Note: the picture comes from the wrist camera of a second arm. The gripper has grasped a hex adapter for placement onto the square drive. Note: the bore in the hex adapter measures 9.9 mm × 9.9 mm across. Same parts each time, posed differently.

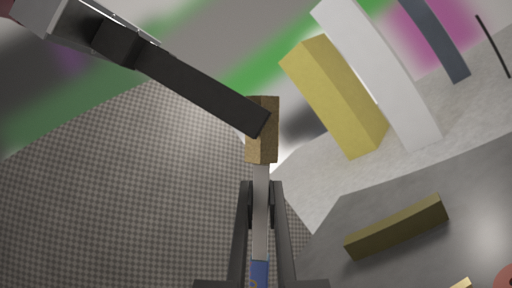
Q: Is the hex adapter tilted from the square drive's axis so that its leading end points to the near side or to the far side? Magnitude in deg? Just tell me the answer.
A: 0 degrees
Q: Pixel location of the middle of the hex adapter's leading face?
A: [261, 161]
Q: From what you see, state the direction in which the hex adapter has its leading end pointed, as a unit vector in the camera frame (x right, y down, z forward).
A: [-0.02, 0.99, 0.11]

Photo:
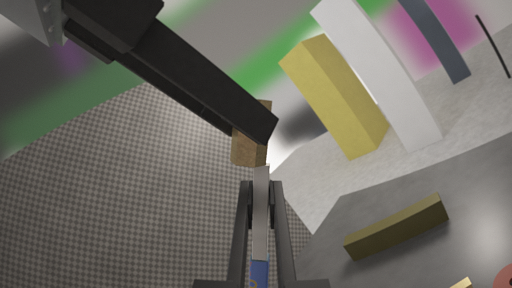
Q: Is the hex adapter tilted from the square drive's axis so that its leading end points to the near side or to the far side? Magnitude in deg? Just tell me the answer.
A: 2 degrees to the far side
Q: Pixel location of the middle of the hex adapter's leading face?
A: [247, 163]
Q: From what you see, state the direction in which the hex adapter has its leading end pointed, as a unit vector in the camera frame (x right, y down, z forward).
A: [-0.09, 0.99, 0.14]

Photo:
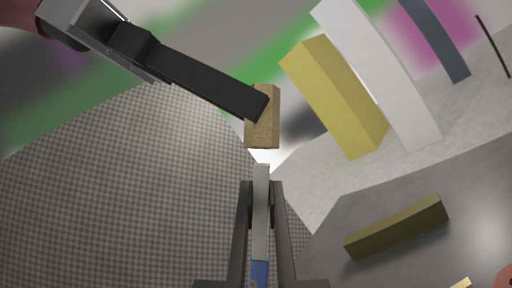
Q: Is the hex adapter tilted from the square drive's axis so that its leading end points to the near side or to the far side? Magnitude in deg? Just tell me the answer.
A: 12 degrees to the near side
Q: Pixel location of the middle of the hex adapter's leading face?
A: [261, 148]
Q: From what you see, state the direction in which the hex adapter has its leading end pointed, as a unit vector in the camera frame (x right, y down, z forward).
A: [-0.03, 1.00, -0.09]

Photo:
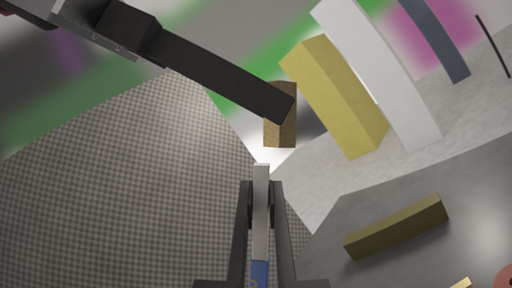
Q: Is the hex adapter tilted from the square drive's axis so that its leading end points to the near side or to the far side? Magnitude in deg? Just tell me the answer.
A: 5 degrees to the near side
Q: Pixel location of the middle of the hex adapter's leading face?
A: [279, 147]
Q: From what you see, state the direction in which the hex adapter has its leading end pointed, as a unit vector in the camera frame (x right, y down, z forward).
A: [-0.02, 1.00, 0.04]
